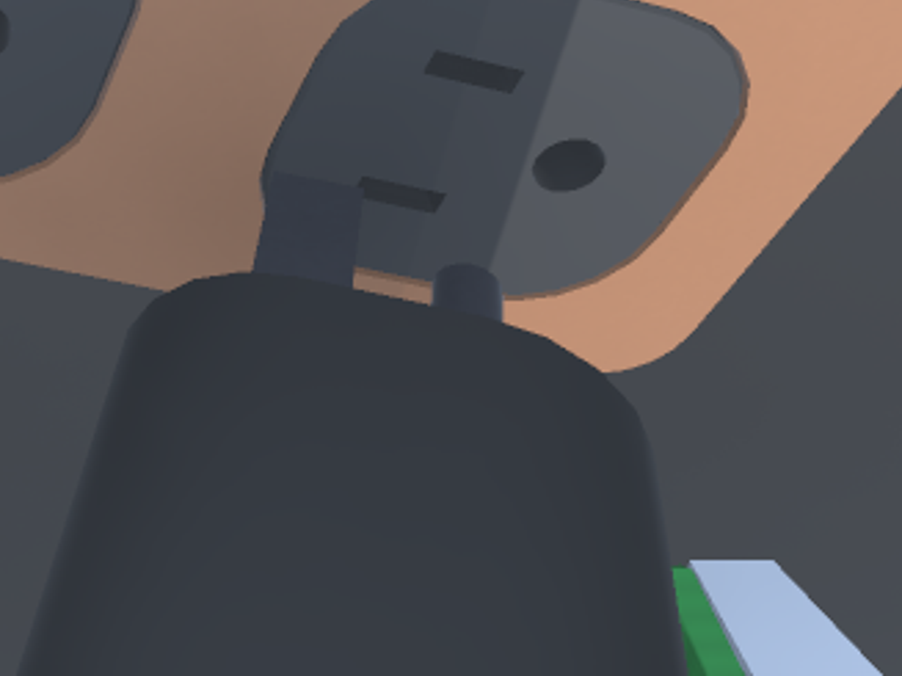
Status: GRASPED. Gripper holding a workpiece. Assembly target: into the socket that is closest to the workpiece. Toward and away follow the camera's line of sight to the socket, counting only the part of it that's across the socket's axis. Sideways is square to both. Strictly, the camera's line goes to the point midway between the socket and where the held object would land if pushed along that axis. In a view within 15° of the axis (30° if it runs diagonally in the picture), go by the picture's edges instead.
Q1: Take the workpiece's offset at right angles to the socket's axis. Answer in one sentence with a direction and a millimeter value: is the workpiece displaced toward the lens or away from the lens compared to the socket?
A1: It is displaced 1.3 mm away from the lens.
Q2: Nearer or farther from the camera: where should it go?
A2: nearer
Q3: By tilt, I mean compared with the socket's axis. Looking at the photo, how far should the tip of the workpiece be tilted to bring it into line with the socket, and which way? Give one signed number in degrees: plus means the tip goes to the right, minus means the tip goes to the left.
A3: -14°
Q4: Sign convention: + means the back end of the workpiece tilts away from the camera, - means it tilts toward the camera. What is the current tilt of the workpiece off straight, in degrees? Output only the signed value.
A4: -11
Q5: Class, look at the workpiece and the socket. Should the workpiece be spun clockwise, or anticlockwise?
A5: clockwise
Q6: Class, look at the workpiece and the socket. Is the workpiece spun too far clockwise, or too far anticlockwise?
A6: anticlockwise
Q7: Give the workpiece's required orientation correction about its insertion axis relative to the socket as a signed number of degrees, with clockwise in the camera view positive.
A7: 17°
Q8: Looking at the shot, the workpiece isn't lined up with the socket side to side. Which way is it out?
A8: Left
